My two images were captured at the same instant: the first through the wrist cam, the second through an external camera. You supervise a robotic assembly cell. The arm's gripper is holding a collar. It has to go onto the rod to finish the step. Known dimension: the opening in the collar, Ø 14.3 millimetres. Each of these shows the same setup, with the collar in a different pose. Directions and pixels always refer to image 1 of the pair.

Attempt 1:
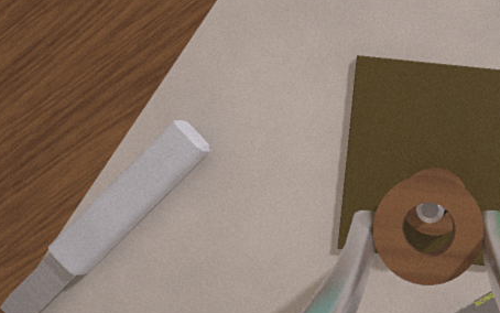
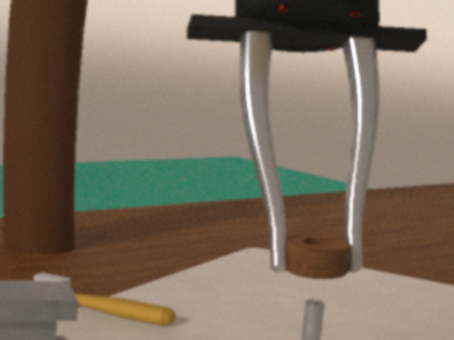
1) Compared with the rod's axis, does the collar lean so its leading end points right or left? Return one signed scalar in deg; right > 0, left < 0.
-2.4
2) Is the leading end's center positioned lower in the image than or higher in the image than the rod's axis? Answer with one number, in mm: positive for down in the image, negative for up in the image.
4
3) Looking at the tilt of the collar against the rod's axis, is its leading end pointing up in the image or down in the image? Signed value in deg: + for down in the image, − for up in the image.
2.9
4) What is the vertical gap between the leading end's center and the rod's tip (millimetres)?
13 mm

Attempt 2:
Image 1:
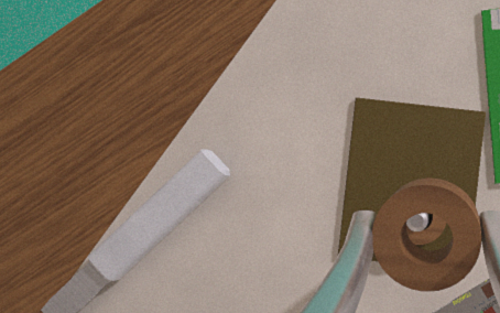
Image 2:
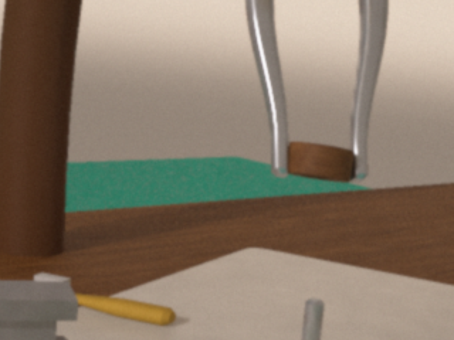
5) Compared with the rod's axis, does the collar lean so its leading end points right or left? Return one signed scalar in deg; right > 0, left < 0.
5.1
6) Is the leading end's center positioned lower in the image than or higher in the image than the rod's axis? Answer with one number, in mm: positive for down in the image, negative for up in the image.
0
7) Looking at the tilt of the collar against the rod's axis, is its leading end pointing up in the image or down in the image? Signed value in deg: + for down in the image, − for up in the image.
-10.8
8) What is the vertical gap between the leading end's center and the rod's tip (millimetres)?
57 mm

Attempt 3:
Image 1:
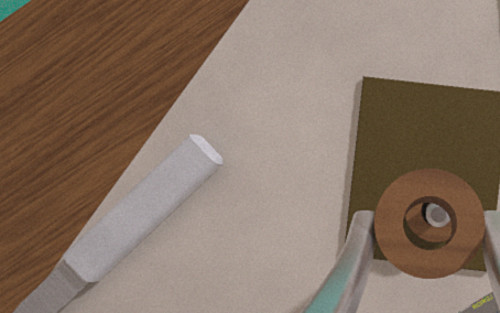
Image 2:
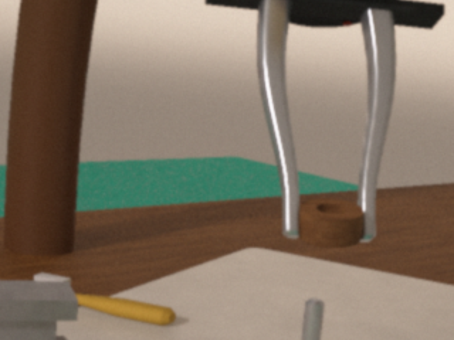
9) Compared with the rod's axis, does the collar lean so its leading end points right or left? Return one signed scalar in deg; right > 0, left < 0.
-3.3
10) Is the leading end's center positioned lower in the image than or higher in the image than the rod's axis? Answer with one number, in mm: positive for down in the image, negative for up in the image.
3
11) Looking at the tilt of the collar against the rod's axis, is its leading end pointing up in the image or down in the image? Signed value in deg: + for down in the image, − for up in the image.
8.4
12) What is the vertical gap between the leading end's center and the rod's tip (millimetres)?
29 mm

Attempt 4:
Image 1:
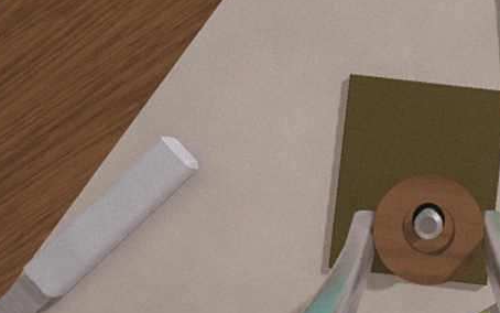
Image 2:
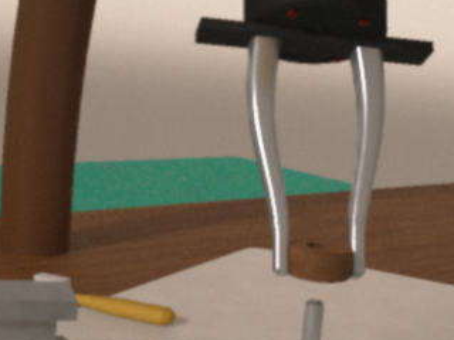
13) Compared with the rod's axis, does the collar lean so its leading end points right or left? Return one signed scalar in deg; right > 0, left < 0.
0.0
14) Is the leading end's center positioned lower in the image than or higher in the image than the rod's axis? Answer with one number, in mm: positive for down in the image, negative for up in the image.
0
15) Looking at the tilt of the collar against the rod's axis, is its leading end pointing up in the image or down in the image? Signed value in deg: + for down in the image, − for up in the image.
0.0
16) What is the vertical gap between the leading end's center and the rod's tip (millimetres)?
12 mm

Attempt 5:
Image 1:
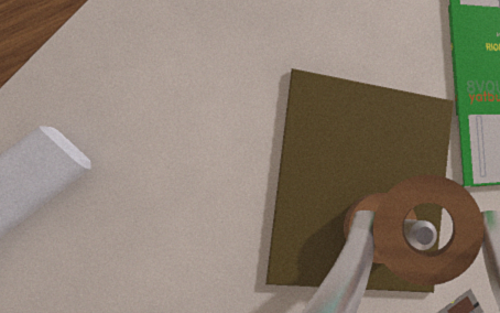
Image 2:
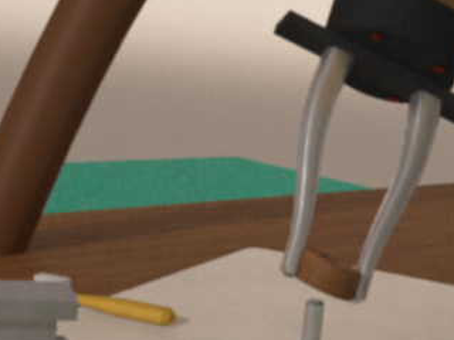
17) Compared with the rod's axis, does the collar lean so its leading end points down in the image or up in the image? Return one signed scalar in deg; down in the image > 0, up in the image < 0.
-3.6
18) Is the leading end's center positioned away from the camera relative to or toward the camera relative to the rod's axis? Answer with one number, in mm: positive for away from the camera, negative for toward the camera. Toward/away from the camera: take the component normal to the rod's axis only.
-2
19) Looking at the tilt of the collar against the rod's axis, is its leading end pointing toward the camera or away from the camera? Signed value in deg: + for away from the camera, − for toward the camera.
19.2
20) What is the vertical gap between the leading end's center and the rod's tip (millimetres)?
7 mm
